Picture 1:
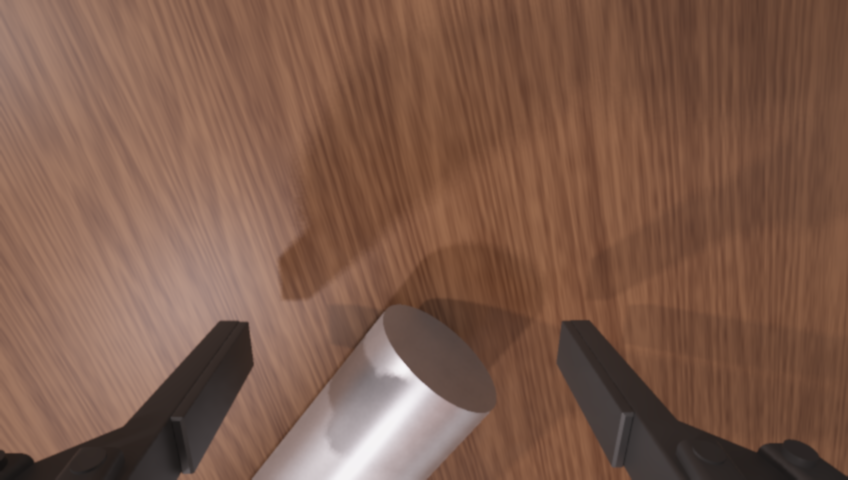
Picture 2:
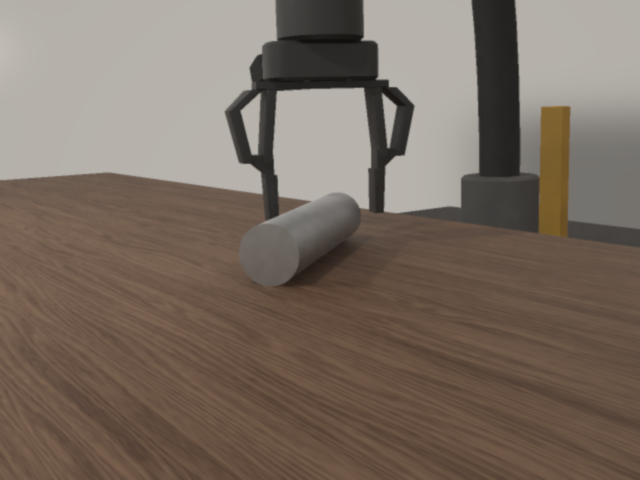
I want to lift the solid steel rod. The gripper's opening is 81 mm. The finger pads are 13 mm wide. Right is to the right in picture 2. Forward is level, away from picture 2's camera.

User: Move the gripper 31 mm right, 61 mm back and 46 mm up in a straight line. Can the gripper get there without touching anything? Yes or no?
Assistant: Yes
